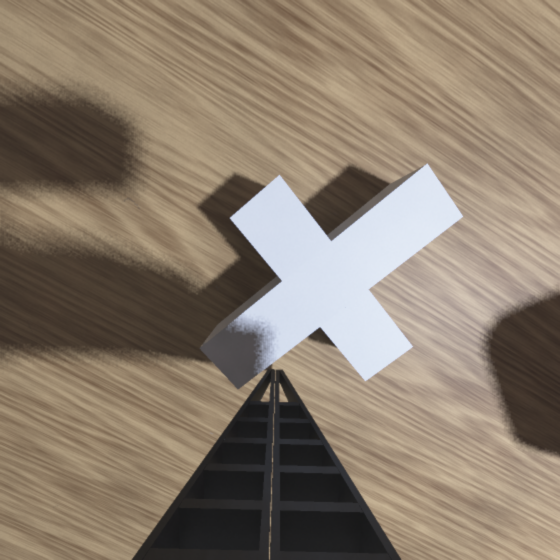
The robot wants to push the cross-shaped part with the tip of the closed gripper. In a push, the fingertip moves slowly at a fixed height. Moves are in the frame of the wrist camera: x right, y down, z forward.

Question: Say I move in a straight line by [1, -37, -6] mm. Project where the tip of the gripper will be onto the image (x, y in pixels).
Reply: [278, 299]

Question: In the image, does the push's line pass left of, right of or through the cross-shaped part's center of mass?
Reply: Left of it

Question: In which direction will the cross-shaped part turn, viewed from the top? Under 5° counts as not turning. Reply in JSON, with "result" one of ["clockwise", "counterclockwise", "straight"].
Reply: {"result": "clockwise"}

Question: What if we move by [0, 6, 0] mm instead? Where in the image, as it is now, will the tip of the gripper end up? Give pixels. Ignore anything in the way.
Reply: [275, 386]

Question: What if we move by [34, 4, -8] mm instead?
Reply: [350, 389]

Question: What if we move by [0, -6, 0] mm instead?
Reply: [275, 361]
